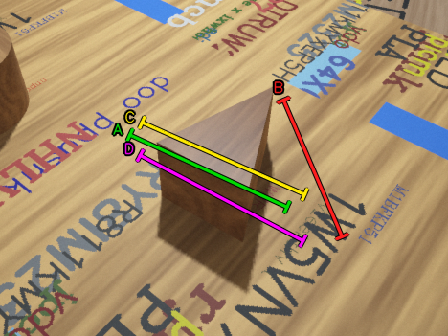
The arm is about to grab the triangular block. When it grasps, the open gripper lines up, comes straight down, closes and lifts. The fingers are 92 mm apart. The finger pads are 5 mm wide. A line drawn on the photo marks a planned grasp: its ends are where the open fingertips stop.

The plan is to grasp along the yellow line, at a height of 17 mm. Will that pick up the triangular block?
Yes.
